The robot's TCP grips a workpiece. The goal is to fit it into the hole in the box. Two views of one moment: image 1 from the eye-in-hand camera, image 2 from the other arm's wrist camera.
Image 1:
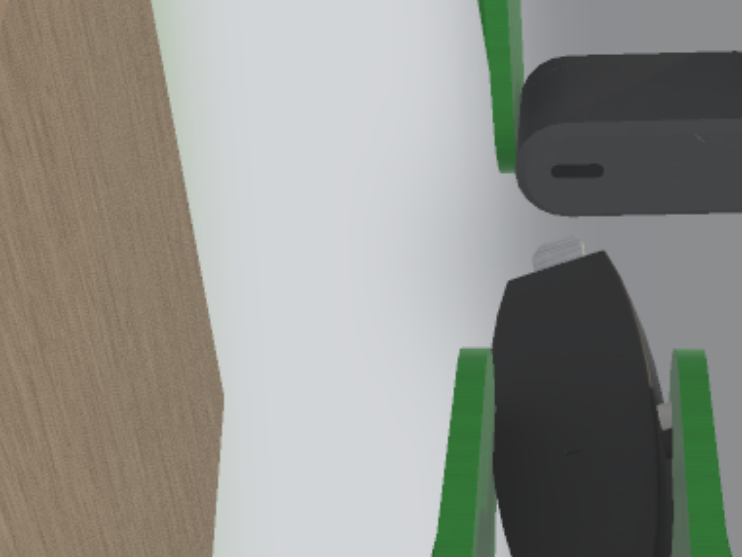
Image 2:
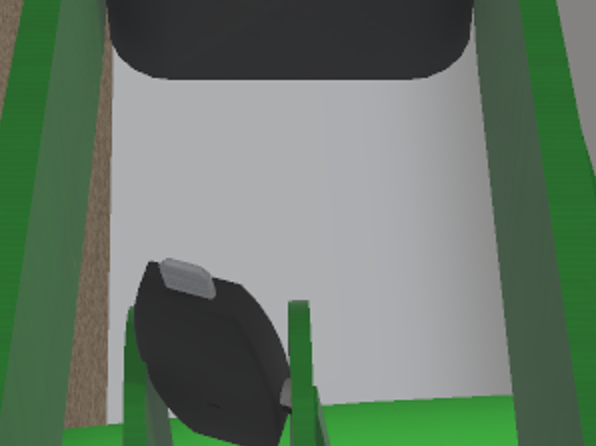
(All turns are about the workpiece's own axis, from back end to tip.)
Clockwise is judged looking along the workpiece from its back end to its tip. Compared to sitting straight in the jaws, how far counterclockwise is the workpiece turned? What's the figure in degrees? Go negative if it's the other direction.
19.3

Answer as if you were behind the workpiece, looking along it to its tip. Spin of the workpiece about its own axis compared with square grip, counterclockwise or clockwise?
Counterclockwise
